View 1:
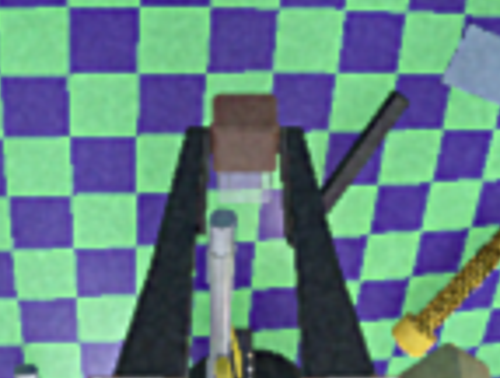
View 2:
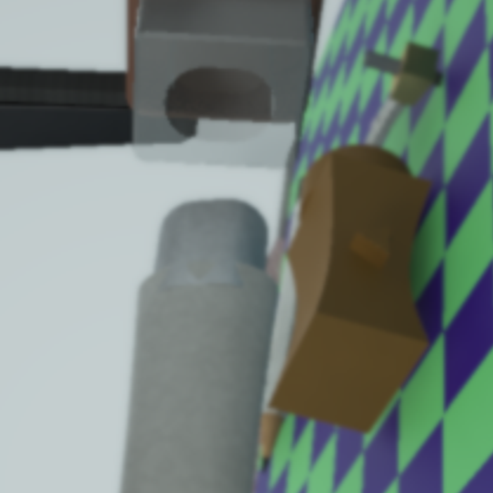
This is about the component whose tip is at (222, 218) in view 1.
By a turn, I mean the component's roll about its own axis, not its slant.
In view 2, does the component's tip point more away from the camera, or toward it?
Away
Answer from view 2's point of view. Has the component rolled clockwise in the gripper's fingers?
No
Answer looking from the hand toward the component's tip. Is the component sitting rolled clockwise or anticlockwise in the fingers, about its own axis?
Anticlockwise
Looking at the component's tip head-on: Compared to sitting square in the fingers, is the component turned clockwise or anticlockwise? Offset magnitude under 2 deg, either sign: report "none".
Clockwise
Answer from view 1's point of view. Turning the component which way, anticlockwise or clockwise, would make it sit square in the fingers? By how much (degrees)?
Anticlockwise, 12 deg
